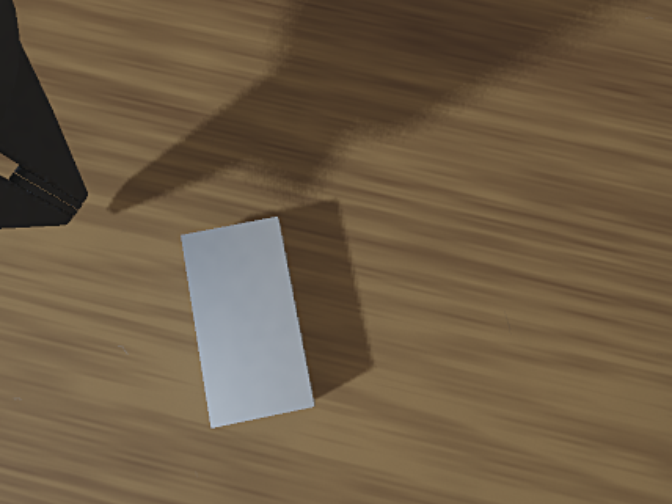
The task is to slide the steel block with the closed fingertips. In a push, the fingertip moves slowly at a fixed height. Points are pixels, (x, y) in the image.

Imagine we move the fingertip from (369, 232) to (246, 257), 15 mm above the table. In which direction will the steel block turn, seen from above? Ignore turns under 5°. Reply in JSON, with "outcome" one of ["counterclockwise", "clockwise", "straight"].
{"outcome": "counterclockwise"}
